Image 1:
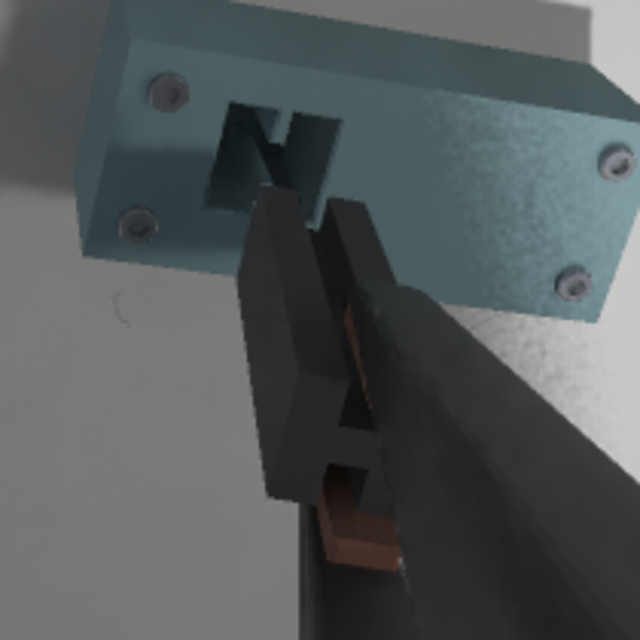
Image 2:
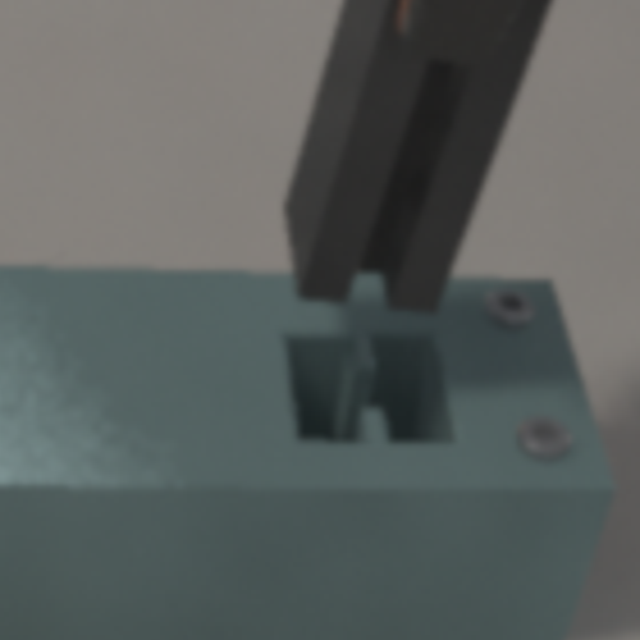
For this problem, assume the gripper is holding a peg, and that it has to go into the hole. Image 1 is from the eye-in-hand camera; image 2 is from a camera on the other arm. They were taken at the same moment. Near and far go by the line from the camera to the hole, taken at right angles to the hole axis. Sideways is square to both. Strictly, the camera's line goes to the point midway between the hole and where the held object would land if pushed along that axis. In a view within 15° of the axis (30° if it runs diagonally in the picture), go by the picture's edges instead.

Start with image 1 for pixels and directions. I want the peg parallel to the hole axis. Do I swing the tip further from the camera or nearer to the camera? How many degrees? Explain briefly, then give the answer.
Tip at [299, 241]
30 mm back along its center line: [339, 394]
If it were straight, that would be at [375, 409]
The difference has a component of 26.5 px nearer to the camera
At about 9.17 px/mm, that's 26.5 / 9.17 = 2.9 mm
Its back end leans asin(2.9 / 30) = 6° that way, so its tip points further from the camera
Answer: 6° nearer
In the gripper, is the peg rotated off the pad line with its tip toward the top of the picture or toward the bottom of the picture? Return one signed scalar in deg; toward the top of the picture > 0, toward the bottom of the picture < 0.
0
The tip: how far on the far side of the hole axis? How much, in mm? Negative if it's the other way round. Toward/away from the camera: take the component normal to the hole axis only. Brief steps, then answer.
Image 1: tip at [299, 241], hole at [272, 164]
Image 2: tip at [358, 259], hole at [369, 384]
Let g be the gap along the axis, d the offset away from image 1's camera, and s the offset to the right in image 1
s ≈ -0.8 mm
In image 1 it looks 9.0 mm out along the axis: 0.48 g + 0.88 d = 9.0
In image 2 it looks 10.4 mm out along the axis: 0.74 g + 0.43 d - 0.51 s = 10.4
Solving: g = 11.1 mm, d = 4.2 mm
Answer: 4.2
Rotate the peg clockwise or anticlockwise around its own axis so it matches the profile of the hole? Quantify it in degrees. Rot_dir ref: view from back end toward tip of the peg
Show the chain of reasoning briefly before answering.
Across its tip, its midline runs from [247, 232] to [352, 251]
Matched to the hole, that would run from [247, 231] to [351, 251]
So it's rolled about 1° anticlockwise
Answer: 1° clockwise
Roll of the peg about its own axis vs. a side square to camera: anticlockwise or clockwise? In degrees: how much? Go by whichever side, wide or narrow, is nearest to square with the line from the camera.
26° clockwise
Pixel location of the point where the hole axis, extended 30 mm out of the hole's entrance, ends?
[335, 301]
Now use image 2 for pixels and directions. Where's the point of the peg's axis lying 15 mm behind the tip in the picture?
[404, 120]
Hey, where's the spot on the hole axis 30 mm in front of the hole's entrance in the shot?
[420, 101]
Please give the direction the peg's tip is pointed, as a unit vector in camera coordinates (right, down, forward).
[-0.22, 0.71, 0.67]
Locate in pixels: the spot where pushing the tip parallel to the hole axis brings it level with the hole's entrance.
[342, 353]
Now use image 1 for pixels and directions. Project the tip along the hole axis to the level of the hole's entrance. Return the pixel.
[279, 196]
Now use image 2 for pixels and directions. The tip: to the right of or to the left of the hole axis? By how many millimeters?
2.8 mm left
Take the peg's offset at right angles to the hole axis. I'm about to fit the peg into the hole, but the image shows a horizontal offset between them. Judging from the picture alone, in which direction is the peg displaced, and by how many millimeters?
Left, 2.8 mm.
